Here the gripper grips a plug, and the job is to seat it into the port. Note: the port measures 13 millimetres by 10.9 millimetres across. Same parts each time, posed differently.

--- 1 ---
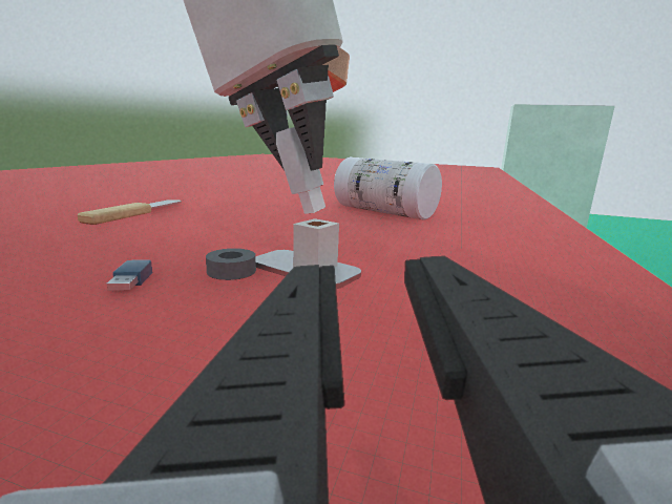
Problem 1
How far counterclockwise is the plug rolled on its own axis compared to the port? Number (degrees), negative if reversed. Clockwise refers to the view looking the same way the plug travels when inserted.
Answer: -1.8
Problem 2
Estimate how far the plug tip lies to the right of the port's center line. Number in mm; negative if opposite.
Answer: -1.7
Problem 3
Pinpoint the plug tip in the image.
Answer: (314, 210)

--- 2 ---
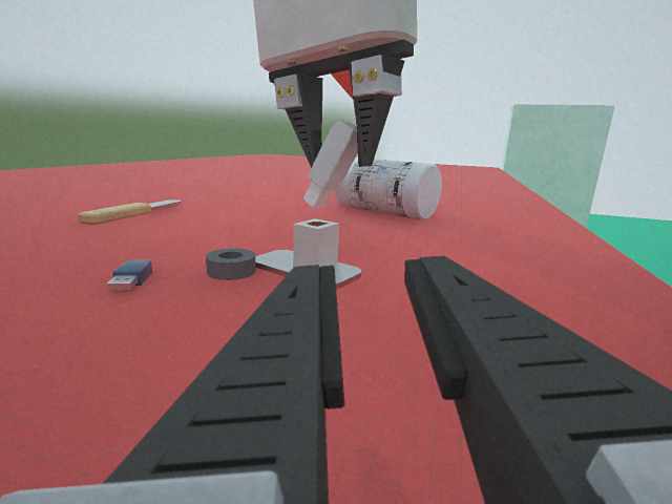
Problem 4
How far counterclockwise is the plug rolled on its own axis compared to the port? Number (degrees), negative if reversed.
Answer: 0.0
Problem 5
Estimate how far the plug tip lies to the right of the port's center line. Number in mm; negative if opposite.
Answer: -2.6
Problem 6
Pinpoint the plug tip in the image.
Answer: (313, 202)

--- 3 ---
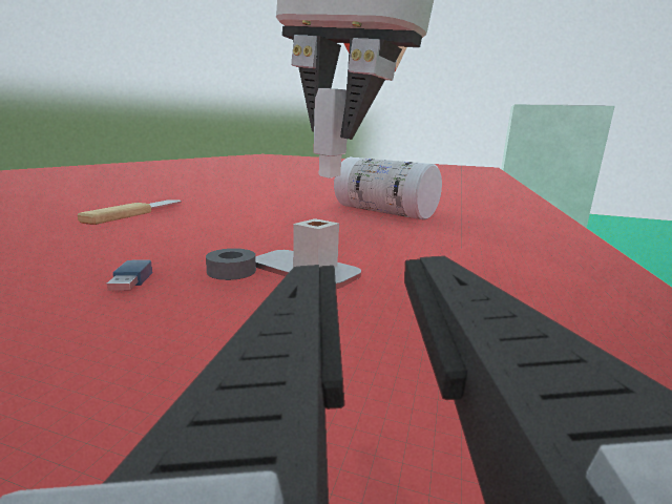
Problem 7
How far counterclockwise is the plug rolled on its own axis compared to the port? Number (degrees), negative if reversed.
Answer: 0.0
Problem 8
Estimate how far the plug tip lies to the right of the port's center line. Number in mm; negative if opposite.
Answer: 7.1
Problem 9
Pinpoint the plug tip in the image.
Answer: (328, 175)

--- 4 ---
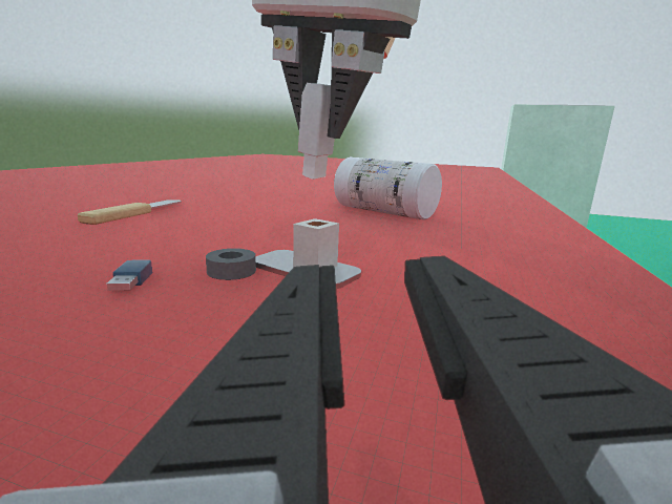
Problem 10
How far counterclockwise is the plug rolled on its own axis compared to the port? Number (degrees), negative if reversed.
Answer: 0.0
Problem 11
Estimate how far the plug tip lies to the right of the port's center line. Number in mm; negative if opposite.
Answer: -2.9
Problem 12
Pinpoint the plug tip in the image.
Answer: (313, 176)

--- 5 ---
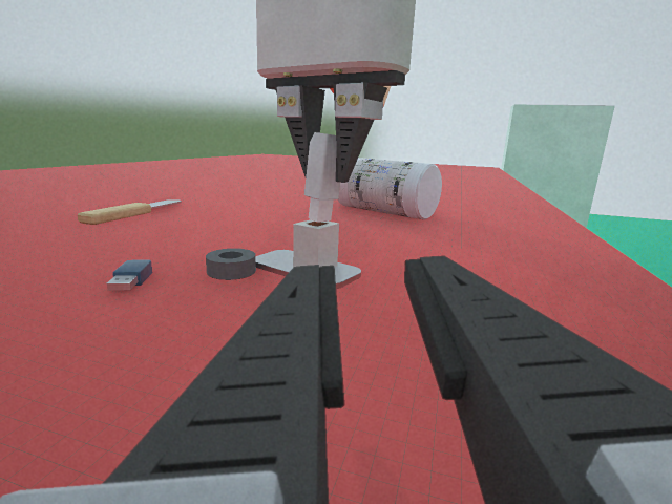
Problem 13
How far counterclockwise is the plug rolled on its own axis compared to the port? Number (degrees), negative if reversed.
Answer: -10.0
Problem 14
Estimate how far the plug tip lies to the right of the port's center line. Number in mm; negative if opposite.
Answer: 1.1
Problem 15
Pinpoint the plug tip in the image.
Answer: (318, 219)
